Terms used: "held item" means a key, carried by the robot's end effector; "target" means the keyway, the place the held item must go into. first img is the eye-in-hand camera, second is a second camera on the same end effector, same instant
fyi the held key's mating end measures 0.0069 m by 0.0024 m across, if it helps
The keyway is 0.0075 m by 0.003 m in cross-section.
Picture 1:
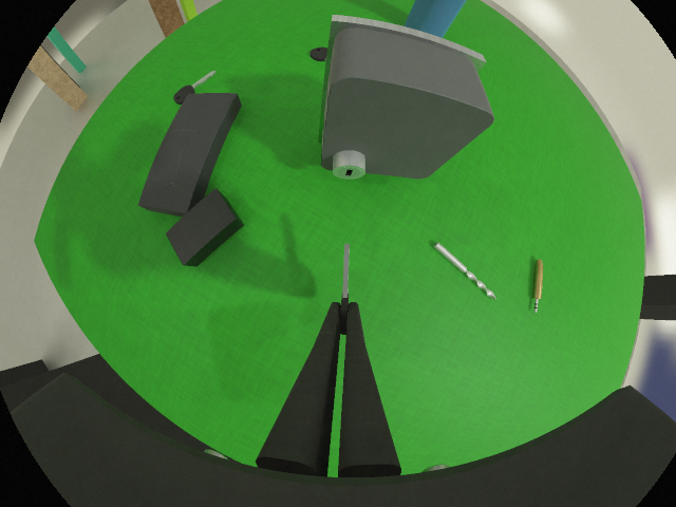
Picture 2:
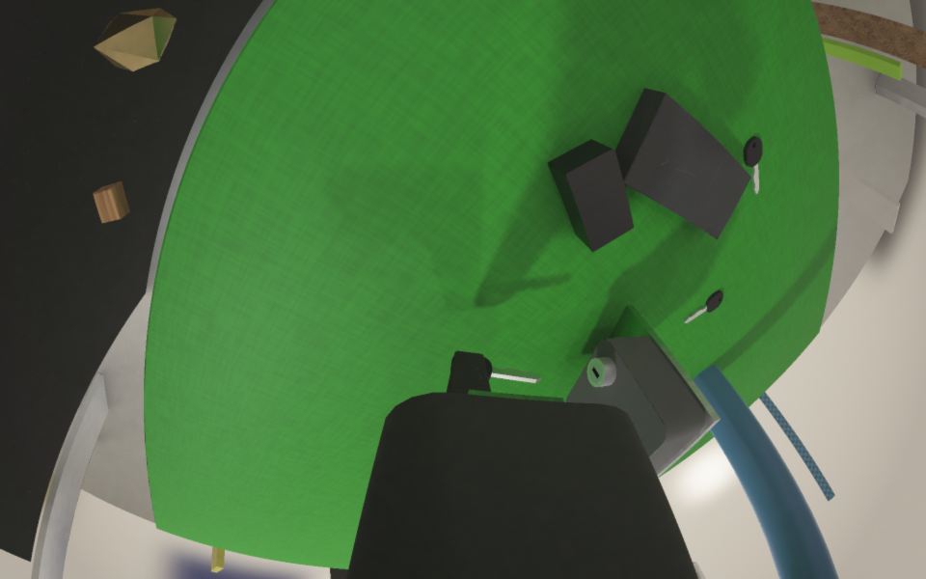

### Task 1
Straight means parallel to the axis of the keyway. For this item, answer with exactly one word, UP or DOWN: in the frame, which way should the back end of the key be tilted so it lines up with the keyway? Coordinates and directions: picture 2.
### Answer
DOWN
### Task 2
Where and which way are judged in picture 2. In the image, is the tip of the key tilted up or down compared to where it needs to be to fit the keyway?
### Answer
down
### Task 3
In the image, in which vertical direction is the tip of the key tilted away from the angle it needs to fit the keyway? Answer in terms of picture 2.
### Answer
Down
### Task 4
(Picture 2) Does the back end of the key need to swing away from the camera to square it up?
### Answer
No
